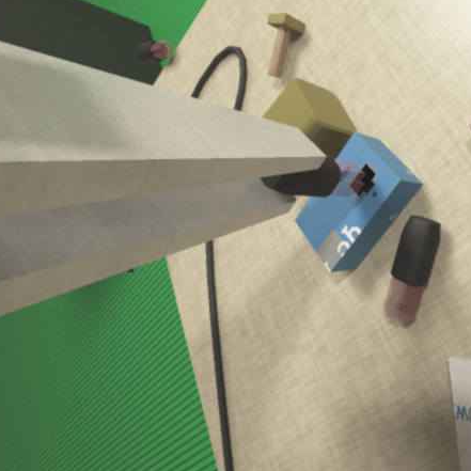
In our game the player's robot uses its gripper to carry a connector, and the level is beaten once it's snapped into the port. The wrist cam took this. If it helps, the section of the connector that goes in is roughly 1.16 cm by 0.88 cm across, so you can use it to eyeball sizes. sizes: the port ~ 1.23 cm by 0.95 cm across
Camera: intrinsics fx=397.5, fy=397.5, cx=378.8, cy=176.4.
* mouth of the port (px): [362, 180]
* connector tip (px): [352, 180]
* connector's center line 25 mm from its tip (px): [305, 173]
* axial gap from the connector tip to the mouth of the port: 7.2 mm
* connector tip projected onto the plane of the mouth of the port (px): [364, 181]

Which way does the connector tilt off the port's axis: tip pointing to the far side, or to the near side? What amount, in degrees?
0°

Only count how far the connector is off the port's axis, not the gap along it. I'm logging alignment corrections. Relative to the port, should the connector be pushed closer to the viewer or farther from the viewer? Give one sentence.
It should be pushed farther from the viewer.

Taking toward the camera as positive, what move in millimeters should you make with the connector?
-0.9 mm
